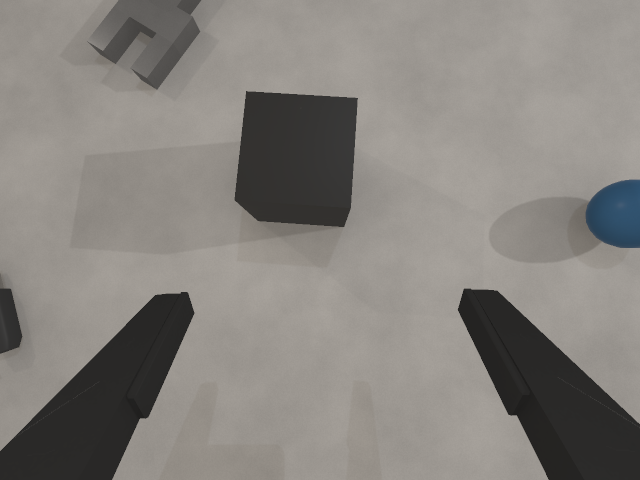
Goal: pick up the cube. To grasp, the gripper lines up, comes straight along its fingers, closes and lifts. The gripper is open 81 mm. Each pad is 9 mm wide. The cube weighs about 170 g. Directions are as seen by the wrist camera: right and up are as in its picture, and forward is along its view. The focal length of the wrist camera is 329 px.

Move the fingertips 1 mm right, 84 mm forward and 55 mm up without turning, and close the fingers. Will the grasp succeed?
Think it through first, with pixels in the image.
Open fingertips: (251, 175) and (396, 173)
Their height above the table: 40 mm
Way in: a finger hits the cube at (242, 200).
Answer: No
